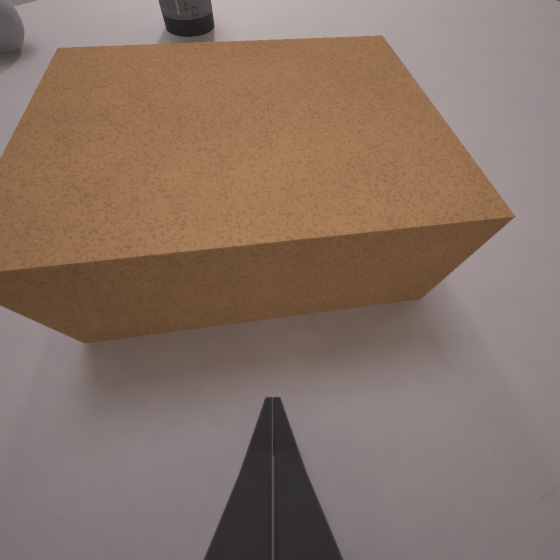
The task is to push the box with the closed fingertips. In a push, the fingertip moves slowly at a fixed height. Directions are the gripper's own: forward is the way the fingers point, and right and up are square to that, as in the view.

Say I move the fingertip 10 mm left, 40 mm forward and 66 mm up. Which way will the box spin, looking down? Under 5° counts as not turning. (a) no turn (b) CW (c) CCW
a
